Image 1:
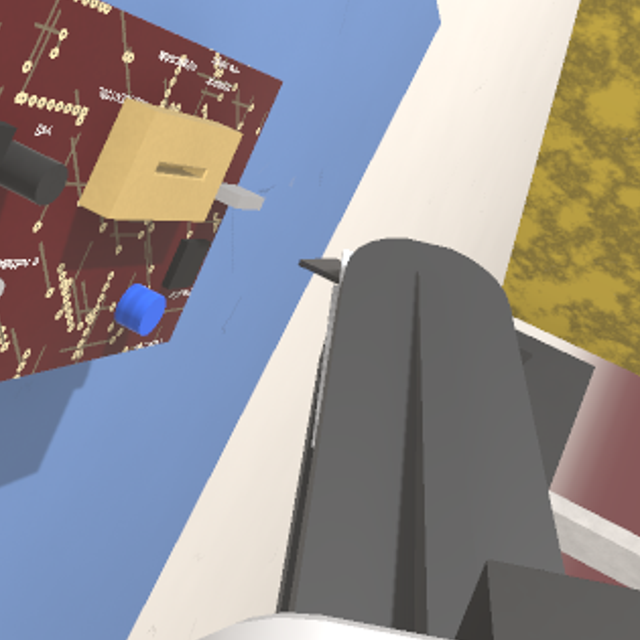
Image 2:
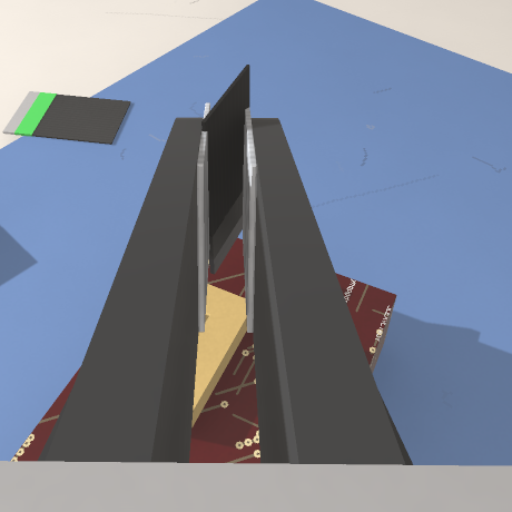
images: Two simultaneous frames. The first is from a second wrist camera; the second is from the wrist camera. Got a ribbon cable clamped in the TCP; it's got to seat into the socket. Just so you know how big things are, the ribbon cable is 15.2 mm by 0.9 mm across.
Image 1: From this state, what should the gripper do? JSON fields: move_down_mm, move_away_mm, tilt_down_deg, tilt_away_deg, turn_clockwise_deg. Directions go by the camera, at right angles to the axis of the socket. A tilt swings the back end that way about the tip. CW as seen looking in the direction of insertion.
{"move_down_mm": -3.4, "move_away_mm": -10.1, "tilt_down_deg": 0, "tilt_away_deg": 2, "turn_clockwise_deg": 0}

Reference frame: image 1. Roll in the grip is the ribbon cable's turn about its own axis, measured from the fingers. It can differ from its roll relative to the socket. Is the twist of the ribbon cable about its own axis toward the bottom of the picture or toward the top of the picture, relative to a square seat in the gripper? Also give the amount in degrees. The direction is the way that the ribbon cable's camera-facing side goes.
Up, 26°

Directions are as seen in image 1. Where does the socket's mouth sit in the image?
[182, 171]

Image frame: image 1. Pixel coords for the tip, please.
[317, 261]

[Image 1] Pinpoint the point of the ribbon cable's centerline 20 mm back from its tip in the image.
[435, 318]

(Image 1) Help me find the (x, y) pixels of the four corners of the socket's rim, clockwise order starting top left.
[159, 163], [207, 170], [203, 179], [155, 173]

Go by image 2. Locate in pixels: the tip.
[231, 243]

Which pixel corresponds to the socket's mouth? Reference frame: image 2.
[187, 343]

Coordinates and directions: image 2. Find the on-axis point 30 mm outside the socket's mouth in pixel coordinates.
[179, 239]

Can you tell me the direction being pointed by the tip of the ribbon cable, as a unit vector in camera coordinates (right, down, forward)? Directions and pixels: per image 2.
[0.03, 0.71, 0.70]

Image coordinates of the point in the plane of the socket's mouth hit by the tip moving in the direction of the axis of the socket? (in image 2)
[230, 316]

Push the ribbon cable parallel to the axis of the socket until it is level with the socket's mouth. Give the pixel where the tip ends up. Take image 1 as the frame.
[197, 203]
